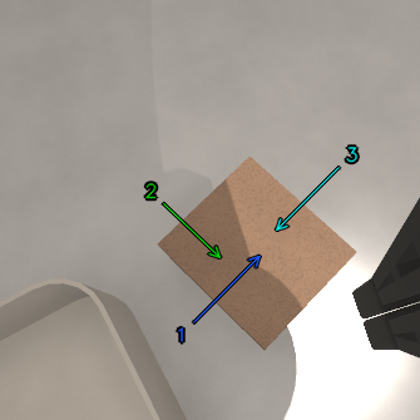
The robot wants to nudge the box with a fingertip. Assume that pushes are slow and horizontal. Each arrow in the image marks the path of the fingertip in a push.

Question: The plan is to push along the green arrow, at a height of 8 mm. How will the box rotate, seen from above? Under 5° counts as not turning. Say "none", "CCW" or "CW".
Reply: CCW
